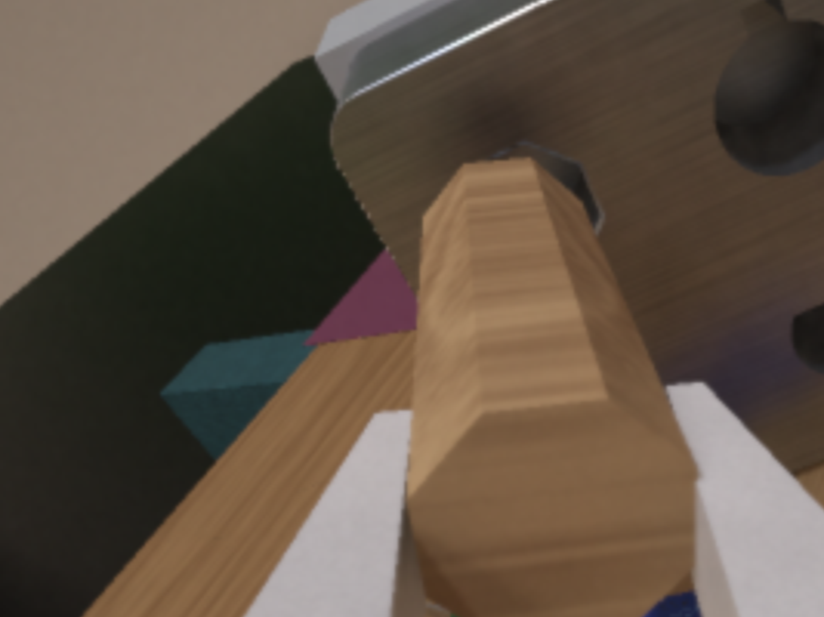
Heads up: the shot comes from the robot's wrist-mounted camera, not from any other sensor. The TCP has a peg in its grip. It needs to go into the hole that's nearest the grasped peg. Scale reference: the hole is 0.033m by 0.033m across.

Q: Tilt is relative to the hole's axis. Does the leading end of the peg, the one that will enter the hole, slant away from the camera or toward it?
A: away
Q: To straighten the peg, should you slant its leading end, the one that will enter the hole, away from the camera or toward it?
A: toward
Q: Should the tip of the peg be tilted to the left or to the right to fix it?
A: The tip should be tilted to the right.
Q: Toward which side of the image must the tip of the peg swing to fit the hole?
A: Right
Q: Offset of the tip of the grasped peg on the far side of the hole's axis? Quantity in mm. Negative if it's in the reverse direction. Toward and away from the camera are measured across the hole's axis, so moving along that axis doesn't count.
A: -9.9
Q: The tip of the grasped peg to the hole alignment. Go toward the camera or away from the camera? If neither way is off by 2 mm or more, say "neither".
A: away
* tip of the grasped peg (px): [506, 241]
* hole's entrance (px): [528, 220]
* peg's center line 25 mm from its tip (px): [513, 280]
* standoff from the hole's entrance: 34.9 mm
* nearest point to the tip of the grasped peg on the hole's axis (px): [537, 282]
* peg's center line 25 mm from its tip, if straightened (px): [511, 294]
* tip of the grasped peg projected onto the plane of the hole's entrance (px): [500, 182]
